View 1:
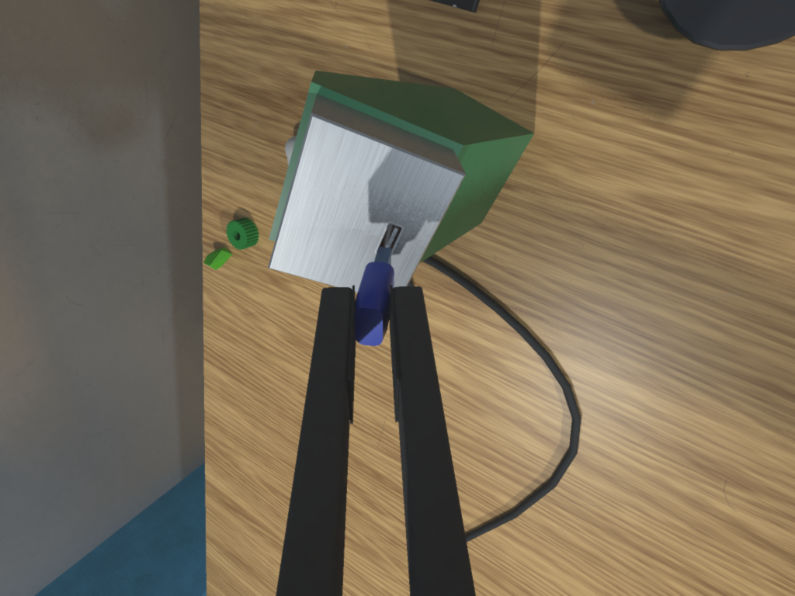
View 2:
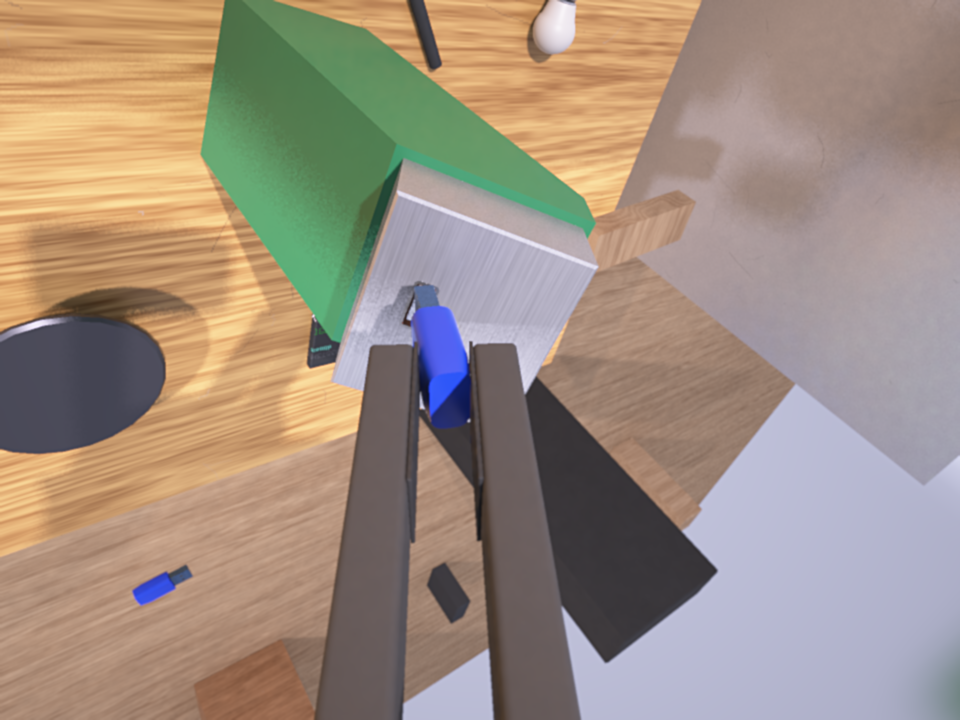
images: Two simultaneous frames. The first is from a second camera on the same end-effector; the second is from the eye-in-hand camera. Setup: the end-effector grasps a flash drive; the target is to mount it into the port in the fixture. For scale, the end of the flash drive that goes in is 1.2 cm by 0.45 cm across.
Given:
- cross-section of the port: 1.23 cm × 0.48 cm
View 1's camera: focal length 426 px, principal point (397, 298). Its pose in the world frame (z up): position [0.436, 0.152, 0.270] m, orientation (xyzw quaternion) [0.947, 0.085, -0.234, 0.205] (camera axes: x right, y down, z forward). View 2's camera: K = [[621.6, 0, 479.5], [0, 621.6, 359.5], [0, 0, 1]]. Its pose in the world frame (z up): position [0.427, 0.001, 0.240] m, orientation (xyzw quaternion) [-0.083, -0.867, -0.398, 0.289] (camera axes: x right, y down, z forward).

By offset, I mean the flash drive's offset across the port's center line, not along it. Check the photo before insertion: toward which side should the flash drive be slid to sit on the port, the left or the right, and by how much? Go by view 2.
The left, 1.4 mm

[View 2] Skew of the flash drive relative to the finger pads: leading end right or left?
Left

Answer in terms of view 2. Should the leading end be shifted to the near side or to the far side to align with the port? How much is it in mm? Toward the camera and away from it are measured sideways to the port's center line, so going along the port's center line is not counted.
4.3 mm to the far side

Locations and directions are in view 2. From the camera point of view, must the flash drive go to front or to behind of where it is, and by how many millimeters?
To behind, 4.3 mm

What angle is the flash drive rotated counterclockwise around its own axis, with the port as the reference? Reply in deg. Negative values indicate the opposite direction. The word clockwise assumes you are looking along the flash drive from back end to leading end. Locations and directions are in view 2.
21

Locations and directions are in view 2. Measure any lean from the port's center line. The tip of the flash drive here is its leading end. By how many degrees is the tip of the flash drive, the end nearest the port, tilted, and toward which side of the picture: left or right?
11° to the left
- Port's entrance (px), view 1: (389, 240)
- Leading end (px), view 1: (384, 262)
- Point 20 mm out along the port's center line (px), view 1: (392, 273)
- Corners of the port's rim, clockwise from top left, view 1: (389, 223), (402, 227), (388, 256), (376, 252)
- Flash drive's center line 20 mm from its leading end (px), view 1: (376, 297)
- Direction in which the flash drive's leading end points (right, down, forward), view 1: [0.11, -0.60, 0.80]
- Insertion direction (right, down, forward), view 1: [-0.08, -0.62, 0.78]
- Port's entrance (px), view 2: (418, 307)
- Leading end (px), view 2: (424, 307)
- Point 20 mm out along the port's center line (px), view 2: (414, 353)
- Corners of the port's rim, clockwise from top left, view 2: (417, 283), (436, 289), (419, 329), (401, 323)
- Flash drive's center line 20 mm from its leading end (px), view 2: (438, 358)
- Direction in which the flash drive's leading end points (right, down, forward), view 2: [-0.21, -0.58, 0.78]
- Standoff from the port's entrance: 7.4 mm
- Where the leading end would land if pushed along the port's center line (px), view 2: (425, 292)
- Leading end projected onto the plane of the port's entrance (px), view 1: (383, 250)
